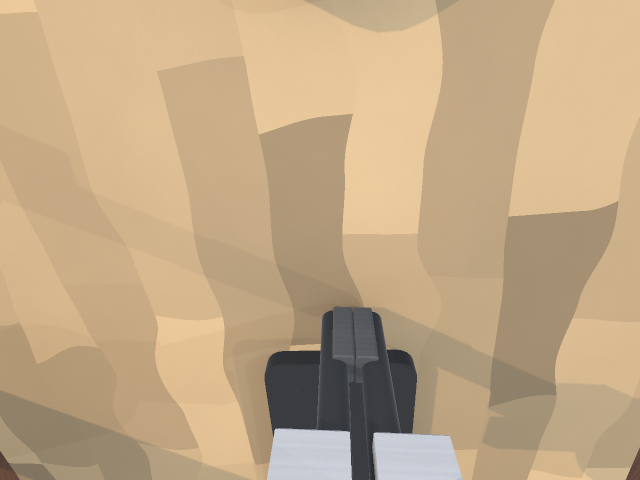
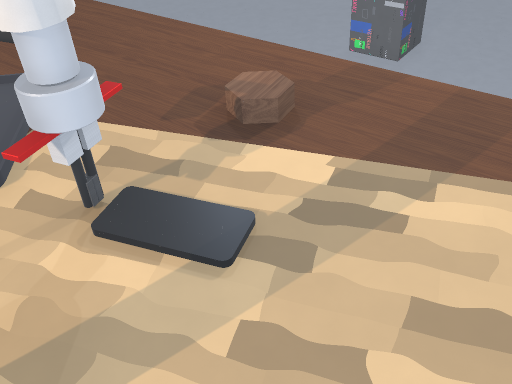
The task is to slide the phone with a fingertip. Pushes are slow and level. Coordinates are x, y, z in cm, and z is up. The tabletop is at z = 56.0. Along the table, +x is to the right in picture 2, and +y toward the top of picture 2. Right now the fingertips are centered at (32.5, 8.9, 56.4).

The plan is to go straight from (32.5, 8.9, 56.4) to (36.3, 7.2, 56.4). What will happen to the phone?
It slides along with almost no turn.
